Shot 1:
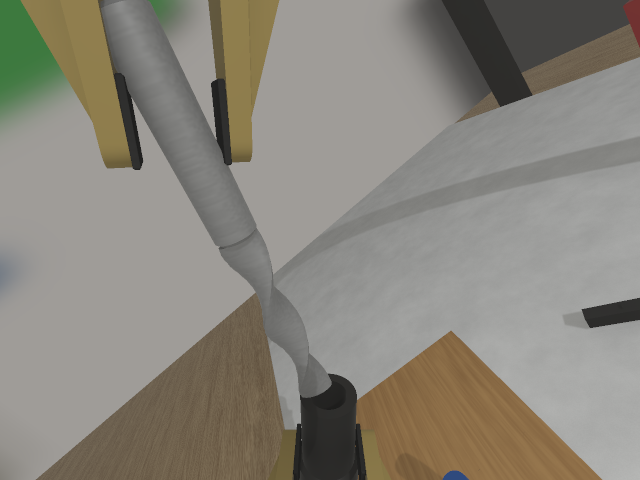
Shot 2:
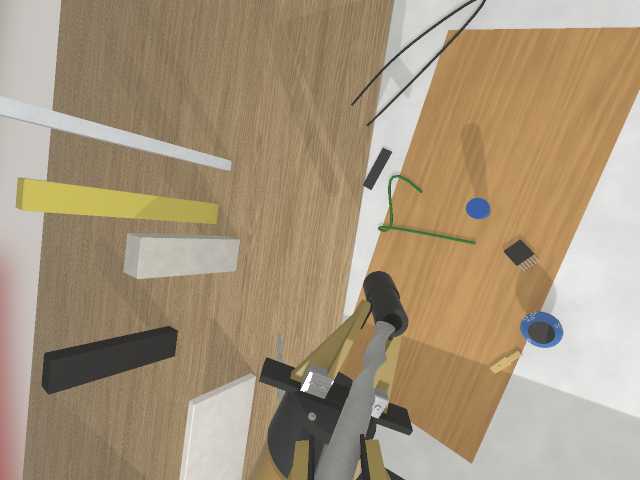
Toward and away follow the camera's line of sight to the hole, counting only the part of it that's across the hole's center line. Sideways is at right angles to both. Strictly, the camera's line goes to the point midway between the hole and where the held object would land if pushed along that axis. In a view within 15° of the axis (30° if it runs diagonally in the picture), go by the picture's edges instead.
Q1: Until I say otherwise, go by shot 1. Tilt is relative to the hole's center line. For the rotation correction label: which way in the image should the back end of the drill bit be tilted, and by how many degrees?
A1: Right, 18°
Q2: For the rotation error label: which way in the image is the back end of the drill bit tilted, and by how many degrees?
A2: Left, 18°
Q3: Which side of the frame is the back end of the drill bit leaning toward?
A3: Left
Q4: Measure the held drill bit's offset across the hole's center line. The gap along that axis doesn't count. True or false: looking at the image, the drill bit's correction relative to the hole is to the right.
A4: True
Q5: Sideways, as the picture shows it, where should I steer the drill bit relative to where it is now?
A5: Further right
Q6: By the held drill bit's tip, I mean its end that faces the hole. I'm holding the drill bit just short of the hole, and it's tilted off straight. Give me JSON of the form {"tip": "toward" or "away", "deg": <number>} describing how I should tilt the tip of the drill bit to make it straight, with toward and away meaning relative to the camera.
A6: {"tip": "toward", "deg": 9}
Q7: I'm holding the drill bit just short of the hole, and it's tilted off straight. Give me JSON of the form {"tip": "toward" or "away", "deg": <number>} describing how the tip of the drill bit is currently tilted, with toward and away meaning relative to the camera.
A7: {"tip": "away", "deg": 9}
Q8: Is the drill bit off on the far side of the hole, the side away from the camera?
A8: No
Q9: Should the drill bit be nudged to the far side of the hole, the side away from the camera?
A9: Yes
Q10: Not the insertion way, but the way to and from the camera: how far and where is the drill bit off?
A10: 1.3 mm too close to the camera
